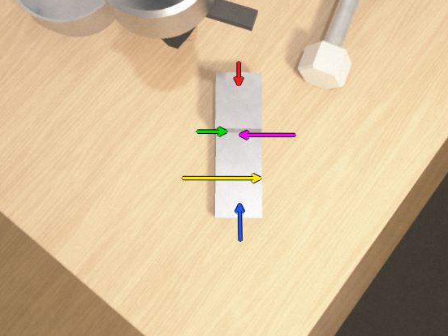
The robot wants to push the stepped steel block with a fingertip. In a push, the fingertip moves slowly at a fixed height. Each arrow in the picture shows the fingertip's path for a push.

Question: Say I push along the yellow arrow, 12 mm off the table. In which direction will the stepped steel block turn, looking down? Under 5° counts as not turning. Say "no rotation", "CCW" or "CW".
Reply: CCW

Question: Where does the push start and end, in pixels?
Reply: From (183, 178) to (259, 178)
